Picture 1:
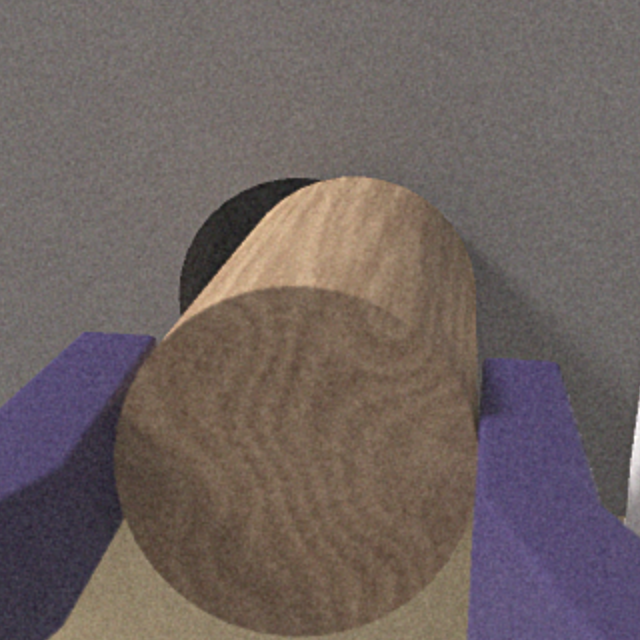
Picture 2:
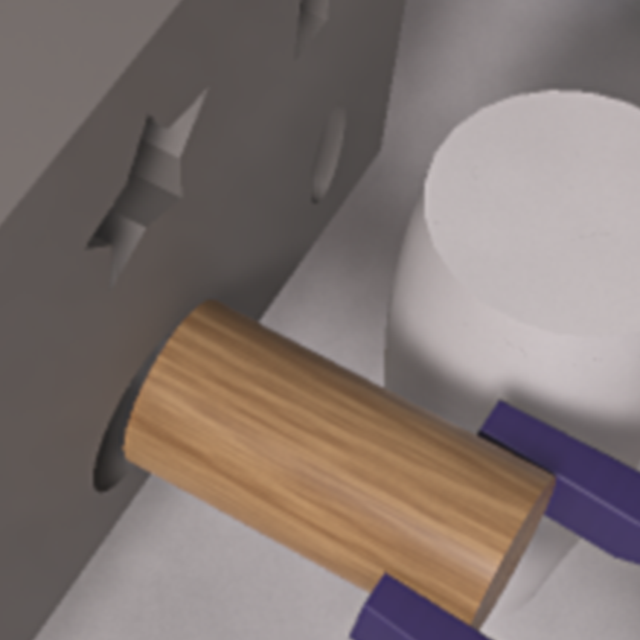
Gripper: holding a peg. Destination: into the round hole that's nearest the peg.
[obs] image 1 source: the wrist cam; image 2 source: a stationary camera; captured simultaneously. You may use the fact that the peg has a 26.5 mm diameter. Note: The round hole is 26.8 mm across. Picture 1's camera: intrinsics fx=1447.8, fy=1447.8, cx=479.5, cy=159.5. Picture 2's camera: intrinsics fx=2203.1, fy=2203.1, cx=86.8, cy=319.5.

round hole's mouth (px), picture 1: (299, 297)
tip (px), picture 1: (355, 295)
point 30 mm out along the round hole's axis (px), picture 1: (261, 372)
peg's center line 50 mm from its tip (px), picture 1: (303, 444)
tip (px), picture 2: (172, 380)
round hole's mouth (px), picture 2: (142, 410)
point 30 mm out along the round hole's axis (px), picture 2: (324, 509)
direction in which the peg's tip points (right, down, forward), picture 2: [-0.84, -0.45, 0.30]
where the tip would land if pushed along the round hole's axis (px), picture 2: (165, 376)
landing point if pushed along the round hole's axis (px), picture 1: (356, 293)

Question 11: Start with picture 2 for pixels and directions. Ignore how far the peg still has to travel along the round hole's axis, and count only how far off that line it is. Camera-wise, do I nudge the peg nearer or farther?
nearer

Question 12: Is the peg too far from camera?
Yes

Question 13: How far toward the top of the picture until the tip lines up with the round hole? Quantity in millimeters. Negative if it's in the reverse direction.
-5.9

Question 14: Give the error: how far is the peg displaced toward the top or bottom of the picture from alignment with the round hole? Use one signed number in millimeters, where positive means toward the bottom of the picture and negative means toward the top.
-5.9 mm

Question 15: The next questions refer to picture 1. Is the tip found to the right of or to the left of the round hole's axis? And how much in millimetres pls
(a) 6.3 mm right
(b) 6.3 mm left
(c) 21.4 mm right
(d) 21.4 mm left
a
